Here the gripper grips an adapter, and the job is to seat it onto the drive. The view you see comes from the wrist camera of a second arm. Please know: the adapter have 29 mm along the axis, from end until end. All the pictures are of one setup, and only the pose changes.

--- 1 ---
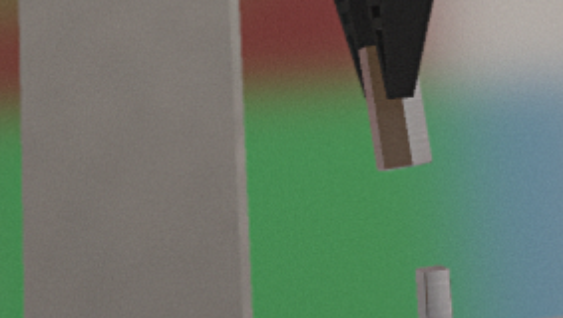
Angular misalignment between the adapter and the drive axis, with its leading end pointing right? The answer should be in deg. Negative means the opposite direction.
5.5
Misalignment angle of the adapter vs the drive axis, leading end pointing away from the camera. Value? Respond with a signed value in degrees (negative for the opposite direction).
-2.8
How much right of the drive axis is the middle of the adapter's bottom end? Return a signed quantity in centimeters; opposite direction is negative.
-0.5
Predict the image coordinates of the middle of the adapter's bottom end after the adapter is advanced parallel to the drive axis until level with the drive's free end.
[411, 271]

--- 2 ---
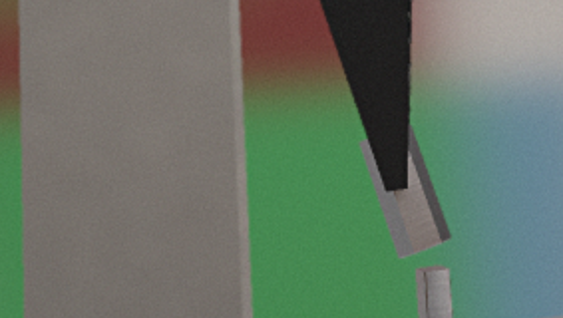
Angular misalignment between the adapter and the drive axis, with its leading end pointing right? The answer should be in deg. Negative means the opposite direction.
16.3
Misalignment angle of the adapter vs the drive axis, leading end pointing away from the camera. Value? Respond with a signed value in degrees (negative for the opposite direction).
-7.0
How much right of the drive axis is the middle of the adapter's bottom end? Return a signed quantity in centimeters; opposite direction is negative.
-0.1
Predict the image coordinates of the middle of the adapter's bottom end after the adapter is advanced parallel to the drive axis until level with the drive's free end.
[426, 266]

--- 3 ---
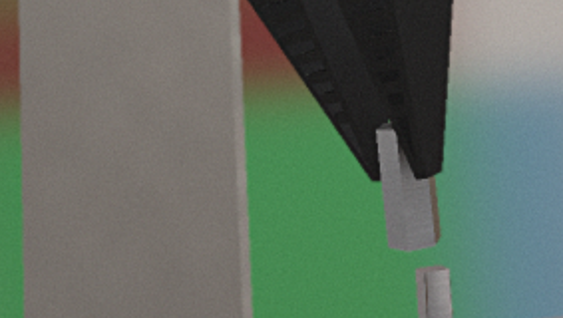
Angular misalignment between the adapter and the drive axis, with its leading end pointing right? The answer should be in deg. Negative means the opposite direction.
2.2
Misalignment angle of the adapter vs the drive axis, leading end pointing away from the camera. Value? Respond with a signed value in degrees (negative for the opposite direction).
7.9
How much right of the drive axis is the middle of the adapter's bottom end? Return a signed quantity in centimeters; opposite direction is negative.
-0.4
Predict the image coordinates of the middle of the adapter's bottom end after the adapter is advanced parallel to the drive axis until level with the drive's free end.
[416, 262]

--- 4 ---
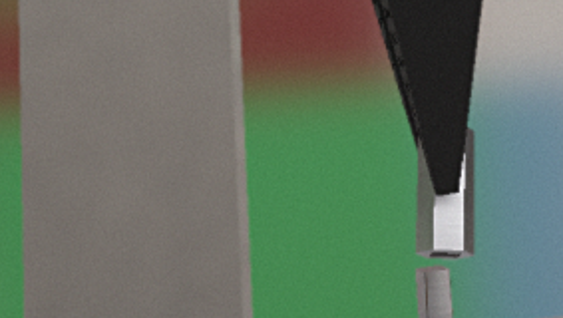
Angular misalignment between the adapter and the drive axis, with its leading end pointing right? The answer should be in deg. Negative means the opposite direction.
-5.0
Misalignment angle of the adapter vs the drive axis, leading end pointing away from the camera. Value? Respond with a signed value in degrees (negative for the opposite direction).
-18.5
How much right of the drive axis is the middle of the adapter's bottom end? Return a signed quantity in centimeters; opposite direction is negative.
0.3
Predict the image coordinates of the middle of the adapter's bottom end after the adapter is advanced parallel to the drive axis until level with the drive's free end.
[446, 274]

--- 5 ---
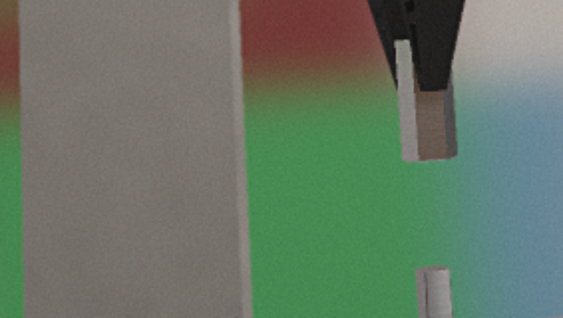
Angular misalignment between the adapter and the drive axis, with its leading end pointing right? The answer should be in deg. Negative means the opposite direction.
0.0
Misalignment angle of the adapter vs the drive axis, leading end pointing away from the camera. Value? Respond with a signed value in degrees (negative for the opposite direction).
0.0
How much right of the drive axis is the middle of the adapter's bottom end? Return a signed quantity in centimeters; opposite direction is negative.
0.1
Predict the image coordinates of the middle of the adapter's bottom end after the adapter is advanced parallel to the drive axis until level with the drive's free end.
[437, 265]

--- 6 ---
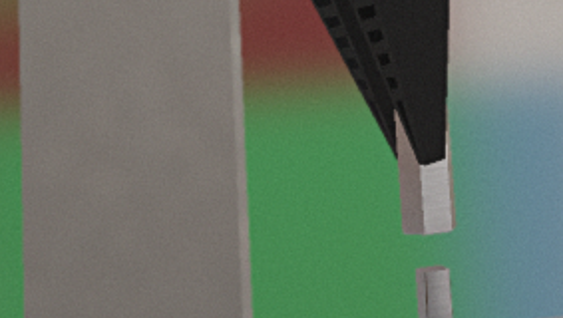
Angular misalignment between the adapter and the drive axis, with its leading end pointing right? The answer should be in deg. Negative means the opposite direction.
0.1
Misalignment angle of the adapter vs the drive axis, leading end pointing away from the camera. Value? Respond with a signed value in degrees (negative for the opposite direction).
0.0
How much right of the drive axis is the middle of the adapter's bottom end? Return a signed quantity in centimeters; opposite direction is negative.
0.0
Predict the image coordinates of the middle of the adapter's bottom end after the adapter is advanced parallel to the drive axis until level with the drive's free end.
[432, 268]

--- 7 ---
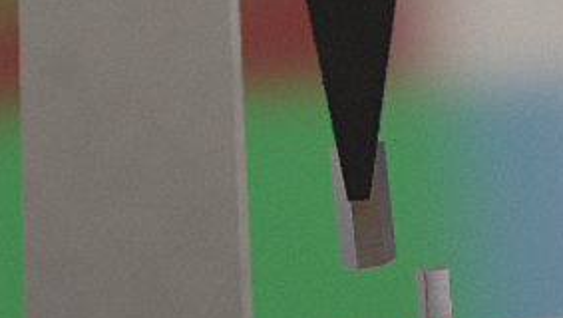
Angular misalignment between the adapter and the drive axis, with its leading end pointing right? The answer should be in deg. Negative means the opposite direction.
2.6
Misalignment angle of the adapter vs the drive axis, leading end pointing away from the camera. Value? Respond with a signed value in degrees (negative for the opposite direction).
2.7
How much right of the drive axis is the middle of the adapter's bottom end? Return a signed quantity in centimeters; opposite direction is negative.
-1.5
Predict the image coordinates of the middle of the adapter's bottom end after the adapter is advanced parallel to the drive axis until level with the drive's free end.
[369, 266]

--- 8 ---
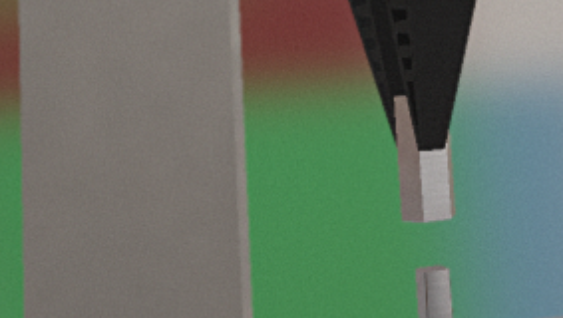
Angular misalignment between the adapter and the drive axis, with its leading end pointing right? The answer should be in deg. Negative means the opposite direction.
0.0
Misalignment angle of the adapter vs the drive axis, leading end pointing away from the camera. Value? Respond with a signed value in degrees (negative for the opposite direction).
0.0
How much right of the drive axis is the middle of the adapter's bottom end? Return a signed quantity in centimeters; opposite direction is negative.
0.0
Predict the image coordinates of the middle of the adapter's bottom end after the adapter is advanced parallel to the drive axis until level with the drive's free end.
[432, 268]
